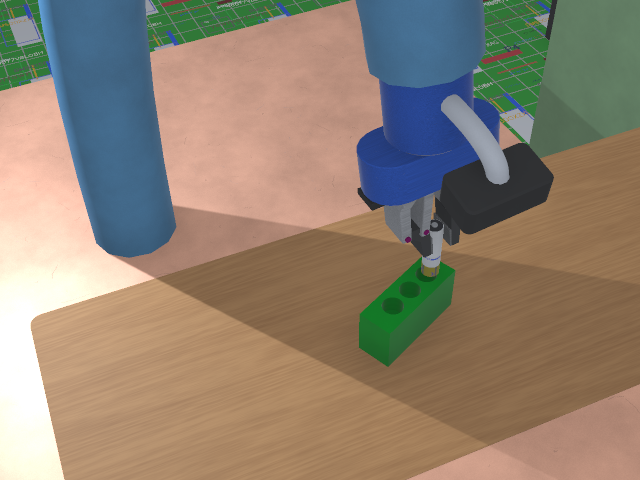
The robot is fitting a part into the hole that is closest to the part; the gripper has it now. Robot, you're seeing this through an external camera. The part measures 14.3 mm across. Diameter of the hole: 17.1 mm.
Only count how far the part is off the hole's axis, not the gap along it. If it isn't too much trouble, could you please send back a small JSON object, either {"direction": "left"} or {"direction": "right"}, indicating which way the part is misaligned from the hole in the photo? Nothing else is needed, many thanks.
{"direction": "right"}

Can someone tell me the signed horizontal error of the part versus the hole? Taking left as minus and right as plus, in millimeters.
+2.6 mm

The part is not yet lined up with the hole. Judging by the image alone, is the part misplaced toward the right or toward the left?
Toward the right

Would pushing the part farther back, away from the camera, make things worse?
Yes
